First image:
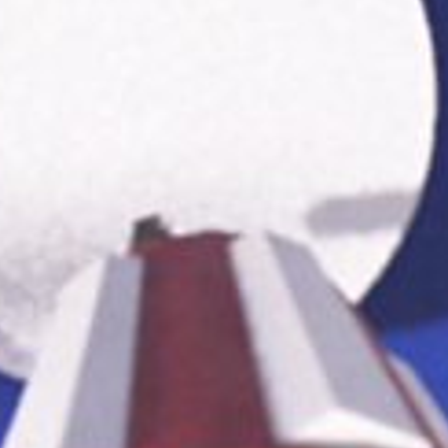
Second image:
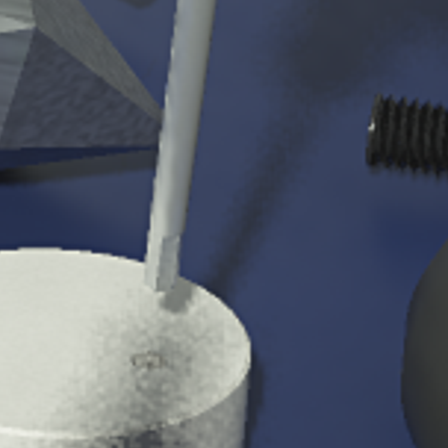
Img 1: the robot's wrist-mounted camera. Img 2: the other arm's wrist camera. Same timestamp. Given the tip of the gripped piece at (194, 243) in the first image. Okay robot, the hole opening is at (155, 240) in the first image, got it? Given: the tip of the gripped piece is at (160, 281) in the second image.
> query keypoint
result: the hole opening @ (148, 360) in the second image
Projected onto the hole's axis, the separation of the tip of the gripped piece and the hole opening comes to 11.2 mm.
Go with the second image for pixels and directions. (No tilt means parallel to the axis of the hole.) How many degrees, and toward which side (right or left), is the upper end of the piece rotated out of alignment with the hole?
2.2° to the right

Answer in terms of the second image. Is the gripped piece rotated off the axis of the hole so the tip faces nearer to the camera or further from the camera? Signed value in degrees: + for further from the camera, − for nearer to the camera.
+21.2

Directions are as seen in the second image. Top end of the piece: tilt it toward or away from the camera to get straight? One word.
away

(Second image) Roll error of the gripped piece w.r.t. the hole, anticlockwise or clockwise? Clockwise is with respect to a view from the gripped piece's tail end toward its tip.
Clockwise

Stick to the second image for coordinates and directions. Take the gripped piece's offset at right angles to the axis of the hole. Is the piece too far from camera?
No

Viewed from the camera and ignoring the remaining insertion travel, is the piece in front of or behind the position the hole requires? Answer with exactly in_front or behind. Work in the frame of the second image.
in_front
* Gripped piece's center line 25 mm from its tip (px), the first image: (198, 275)
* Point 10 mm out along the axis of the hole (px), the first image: (198, 231)
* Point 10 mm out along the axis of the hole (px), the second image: (154, 286)
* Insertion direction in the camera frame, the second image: [-0.07, 0.93, 0.37]
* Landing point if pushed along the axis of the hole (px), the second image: (154, 364)
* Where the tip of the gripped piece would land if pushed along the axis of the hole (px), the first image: (146, 251)

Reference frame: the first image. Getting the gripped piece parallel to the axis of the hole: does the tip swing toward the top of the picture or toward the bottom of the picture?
Down

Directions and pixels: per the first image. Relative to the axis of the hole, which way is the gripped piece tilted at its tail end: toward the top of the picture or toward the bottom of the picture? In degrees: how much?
4.8° down
